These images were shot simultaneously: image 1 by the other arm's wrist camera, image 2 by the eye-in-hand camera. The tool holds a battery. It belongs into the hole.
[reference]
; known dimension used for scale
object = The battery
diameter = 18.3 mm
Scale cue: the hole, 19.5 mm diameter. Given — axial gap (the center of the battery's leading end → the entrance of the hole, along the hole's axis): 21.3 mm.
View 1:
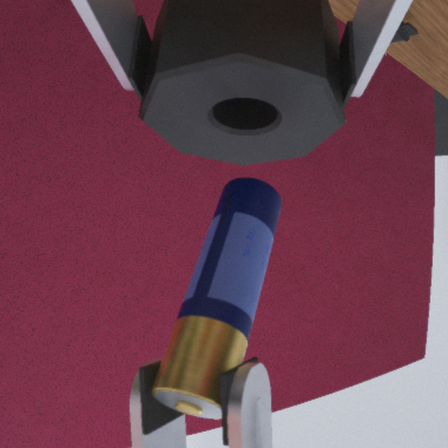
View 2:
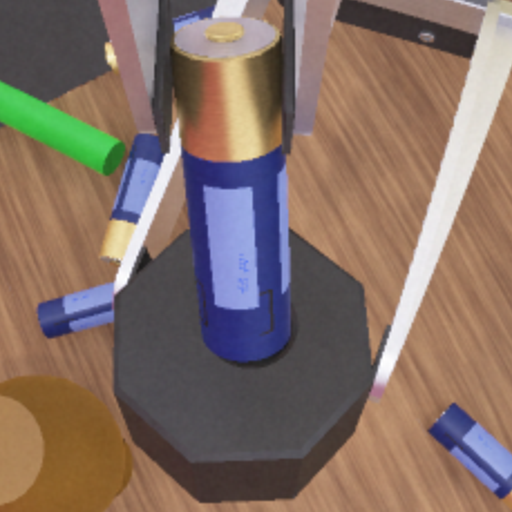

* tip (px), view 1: (252, 198)
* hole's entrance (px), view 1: (244, 117)
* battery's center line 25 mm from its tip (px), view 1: (231, 265)
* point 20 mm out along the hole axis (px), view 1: (241, 179)
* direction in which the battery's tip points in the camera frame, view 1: [0.22, -0.71, 0.67]
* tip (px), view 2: (246, 331)
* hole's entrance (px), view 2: (250, 324)
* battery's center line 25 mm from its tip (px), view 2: (239, 233)
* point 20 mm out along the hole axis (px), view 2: (250, 285)
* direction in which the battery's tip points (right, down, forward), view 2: [0.07, 0.75, 0.66]
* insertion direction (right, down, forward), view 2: [0.02, 0.43, 0.90]
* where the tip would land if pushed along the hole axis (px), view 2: (246, 369)
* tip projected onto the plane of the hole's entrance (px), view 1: (254, 135)

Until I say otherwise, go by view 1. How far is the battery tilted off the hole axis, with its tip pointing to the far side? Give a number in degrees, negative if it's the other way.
21

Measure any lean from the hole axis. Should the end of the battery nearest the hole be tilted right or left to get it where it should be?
left

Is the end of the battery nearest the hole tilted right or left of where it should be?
right

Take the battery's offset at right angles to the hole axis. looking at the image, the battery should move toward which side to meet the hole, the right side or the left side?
the left side

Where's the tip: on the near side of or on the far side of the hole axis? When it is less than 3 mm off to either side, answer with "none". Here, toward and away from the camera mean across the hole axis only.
far side

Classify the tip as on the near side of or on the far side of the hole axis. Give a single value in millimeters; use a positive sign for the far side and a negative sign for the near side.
11.0

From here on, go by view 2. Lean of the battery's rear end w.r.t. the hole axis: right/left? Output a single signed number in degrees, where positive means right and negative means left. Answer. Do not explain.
-3
